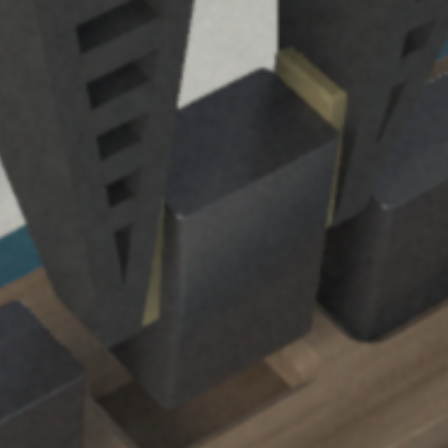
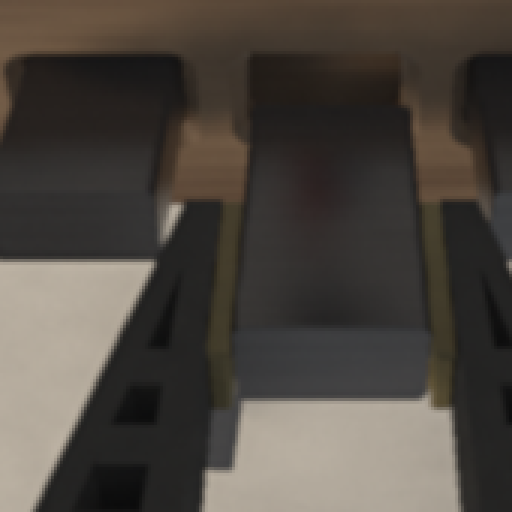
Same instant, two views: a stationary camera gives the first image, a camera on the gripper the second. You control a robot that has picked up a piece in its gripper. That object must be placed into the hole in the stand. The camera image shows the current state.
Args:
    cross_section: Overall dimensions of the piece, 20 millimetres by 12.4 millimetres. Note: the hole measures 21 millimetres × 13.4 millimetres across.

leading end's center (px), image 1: [207, 335]
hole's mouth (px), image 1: [195, 371]
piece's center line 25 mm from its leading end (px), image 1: [222, 166]
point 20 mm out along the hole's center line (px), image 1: [206, 244]
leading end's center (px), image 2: [331, 139]
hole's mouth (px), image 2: [324, 101]
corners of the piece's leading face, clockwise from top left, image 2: [250, 104], [412, 104], [408, 173], [254, 173]
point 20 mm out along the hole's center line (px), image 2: [323, 237]
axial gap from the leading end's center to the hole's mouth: 6 mm
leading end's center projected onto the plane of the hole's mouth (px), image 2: [331, 104]
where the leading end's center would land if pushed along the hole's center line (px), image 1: [204, 370]
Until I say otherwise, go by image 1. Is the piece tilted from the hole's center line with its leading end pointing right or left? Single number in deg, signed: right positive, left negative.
0
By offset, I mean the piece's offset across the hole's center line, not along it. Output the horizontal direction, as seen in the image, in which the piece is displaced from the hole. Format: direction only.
right
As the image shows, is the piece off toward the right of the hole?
Yes
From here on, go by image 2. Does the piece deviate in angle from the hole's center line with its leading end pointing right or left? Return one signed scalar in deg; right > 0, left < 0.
0
